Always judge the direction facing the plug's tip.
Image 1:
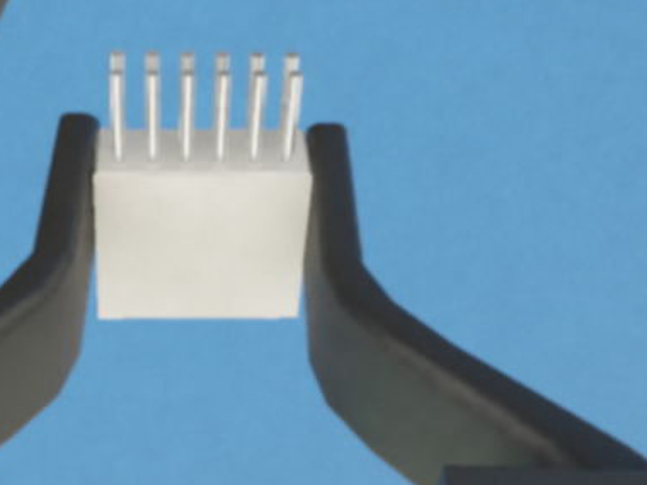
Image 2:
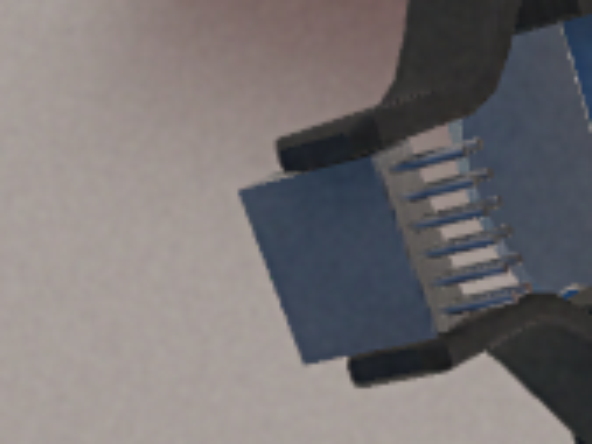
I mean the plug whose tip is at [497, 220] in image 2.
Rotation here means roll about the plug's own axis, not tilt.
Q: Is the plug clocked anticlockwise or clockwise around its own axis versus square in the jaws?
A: Anticlockwise
